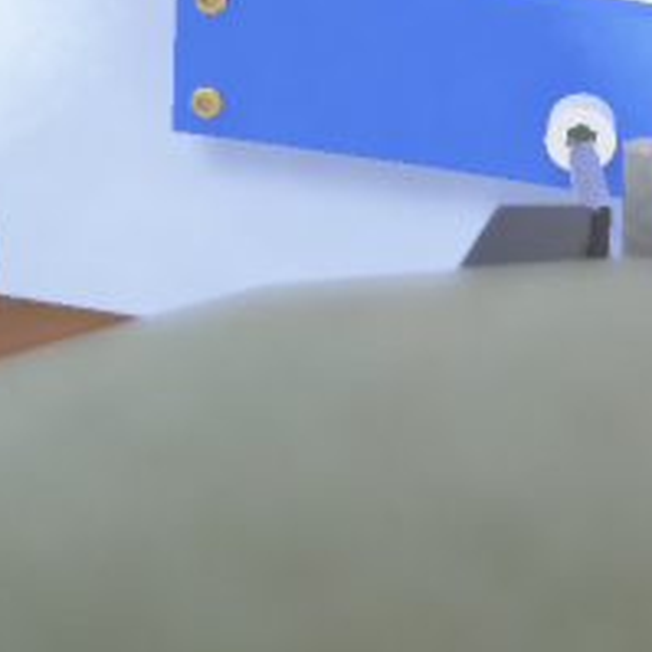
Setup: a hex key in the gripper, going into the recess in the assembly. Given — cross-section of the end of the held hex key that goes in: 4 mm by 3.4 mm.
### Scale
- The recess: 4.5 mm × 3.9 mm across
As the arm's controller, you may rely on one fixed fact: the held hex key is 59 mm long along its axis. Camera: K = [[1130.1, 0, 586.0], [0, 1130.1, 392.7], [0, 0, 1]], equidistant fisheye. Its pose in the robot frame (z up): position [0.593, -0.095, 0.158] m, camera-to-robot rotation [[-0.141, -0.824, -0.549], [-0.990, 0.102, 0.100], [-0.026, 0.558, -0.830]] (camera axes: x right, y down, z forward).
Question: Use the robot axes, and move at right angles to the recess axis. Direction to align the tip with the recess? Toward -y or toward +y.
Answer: +y
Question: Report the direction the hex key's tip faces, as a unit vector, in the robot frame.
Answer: [-0.05, 0.12, -0.99]
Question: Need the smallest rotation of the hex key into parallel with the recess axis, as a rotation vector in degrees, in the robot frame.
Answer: [-7, -3, 0]
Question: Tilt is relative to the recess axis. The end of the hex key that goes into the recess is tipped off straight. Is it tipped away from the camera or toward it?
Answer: away
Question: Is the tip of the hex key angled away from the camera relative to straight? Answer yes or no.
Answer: yes
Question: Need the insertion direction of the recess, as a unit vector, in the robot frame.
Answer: [0.00, 0.00, -1.00]
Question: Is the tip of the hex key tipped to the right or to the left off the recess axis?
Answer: Left
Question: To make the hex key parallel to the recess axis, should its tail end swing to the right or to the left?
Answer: Left
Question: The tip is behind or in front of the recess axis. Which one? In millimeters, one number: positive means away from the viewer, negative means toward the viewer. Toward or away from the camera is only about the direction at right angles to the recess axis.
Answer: -2.2
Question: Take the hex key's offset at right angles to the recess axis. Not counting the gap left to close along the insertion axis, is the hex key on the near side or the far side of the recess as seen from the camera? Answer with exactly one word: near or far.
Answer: near
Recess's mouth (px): [580, 140]
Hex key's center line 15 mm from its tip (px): [593, 203]
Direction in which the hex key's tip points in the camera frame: [-0.08, -0.50, 0.86]
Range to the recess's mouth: 14.8 cm
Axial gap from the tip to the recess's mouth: 11.9 mm
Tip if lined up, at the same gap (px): [577, 176]
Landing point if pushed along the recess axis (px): [585, 125]
